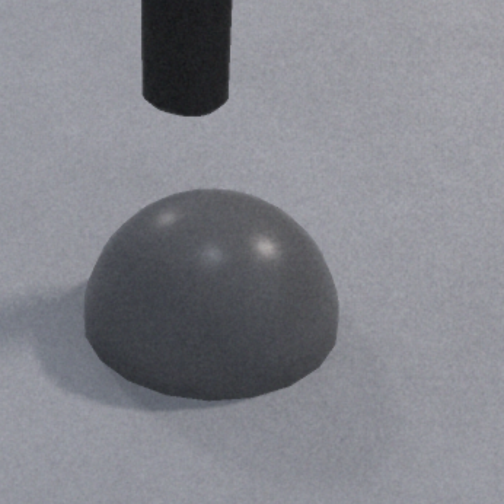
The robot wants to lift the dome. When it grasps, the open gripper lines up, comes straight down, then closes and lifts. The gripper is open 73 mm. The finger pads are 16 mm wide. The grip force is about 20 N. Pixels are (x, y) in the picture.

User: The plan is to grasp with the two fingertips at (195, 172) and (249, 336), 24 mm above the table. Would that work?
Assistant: No.
